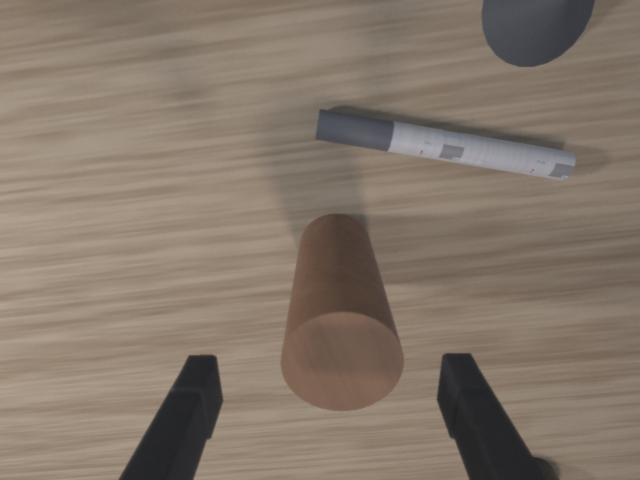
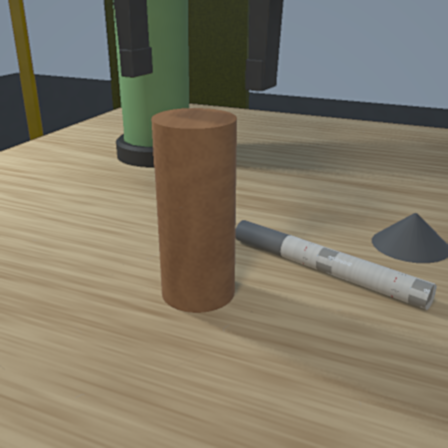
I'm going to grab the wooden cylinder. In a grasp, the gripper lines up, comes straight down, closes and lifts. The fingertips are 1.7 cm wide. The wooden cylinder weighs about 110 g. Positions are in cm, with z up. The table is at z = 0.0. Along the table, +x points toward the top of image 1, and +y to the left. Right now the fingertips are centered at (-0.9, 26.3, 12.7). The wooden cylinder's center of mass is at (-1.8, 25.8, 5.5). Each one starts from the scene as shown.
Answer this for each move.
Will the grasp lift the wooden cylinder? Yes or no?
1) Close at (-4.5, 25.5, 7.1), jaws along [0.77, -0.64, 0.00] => No
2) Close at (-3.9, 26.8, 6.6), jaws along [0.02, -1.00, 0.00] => No
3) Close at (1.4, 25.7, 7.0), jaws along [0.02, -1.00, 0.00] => No
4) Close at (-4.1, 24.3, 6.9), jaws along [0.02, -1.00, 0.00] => No
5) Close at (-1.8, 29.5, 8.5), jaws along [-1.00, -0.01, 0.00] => No
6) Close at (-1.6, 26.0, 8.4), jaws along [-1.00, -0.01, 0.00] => Yes
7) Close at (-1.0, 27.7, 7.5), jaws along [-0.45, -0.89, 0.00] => No
